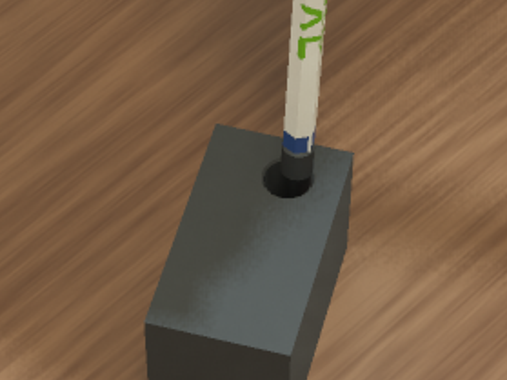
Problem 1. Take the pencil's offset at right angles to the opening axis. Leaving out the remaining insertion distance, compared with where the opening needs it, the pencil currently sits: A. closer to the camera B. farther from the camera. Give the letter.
B
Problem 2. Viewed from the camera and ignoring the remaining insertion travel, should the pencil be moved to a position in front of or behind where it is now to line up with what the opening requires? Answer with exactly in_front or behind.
in_front
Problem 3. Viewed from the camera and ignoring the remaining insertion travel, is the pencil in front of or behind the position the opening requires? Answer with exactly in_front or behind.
behind
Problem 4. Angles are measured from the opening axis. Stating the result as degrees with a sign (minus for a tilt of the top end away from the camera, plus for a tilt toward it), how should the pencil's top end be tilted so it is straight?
+5.8°
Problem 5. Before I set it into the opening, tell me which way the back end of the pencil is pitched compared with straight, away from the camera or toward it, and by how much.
Away from the camera by 5.8°
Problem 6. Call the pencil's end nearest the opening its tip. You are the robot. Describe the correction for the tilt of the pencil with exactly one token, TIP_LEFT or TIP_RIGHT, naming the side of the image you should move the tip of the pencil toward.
TIP_RIGHT
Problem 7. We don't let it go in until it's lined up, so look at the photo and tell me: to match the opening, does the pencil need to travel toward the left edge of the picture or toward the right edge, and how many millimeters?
Toward the left edge, 2 mm
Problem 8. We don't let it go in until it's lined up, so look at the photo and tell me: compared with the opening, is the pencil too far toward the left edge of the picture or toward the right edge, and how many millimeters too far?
Toward the right edge, 2 mm
